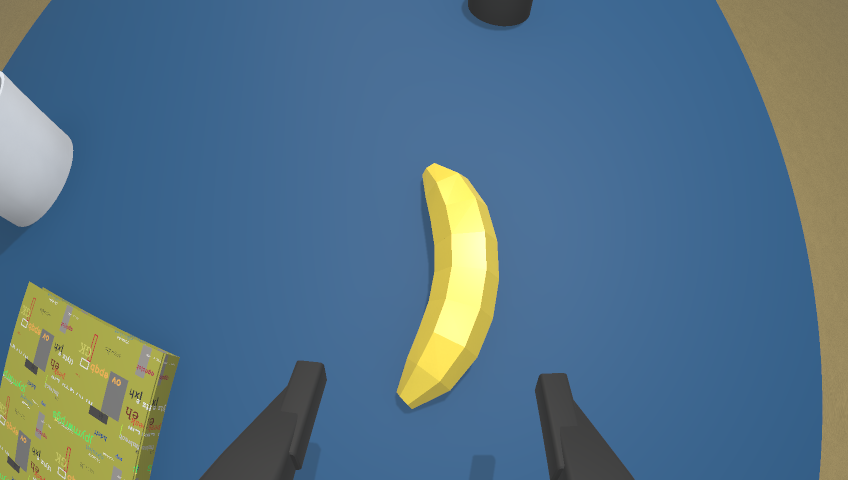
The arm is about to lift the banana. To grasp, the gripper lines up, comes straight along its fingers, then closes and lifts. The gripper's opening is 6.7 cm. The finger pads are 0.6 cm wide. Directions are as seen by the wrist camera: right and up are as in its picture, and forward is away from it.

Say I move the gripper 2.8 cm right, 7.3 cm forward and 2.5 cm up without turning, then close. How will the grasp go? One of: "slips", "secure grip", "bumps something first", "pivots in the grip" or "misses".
secure grip

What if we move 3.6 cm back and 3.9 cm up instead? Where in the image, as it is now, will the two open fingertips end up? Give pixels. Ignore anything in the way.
(285, 255) and (584, 269)

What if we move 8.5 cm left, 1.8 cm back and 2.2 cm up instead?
(82, 300) and (246, 325)

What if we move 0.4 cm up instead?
(325, 359) and (537, 370)

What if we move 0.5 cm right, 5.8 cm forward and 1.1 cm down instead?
(366, 357) and (514, 363)

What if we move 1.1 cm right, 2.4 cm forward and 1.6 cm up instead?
(369, 312) and (551, 319)

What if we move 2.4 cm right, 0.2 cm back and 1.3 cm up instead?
(399, 337) and (610, 341)

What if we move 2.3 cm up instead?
(323, 302) and (539, 312)

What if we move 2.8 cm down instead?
(331, 449) and (530, 459)
